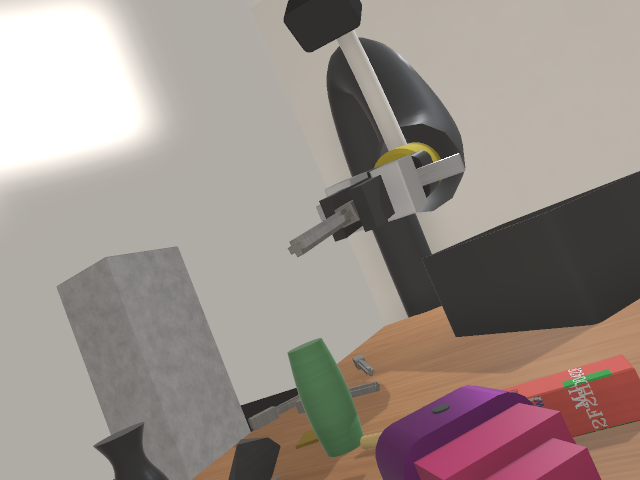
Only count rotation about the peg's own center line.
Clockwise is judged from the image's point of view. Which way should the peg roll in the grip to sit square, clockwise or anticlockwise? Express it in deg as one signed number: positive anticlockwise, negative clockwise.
-7
